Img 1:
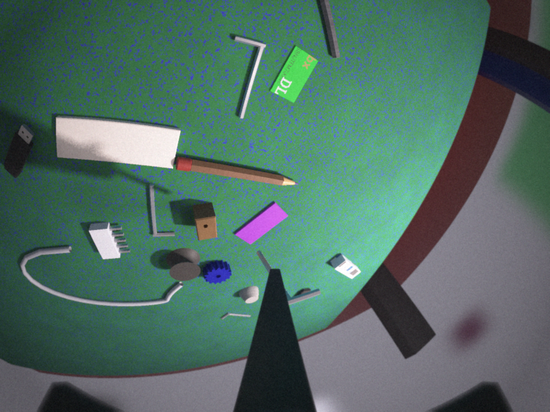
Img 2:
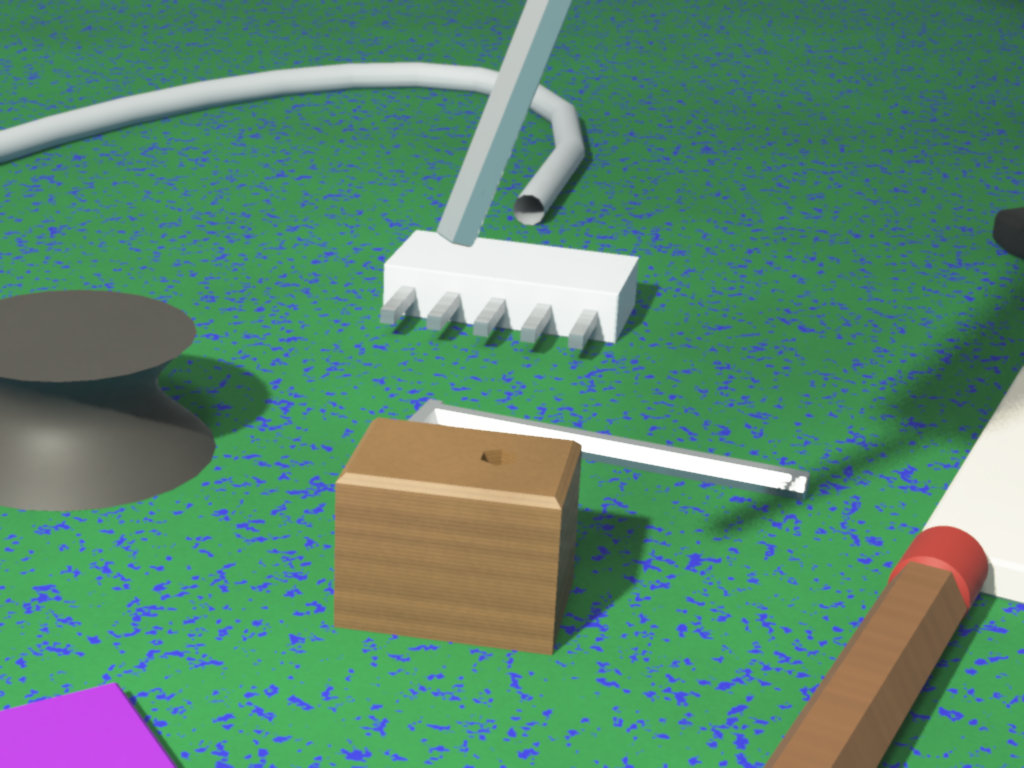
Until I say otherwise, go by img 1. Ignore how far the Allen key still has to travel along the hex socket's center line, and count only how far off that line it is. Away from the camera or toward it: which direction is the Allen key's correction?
Toward the camera.
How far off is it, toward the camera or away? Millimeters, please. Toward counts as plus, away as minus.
-6.7 mm
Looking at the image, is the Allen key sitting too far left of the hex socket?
No
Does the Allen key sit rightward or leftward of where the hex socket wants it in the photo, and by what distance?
Rightward, 35.3 mm
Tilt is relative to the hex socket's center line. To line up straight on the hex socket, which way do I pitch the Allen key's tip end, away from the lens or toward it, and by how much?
Toward the lens, 18.4°
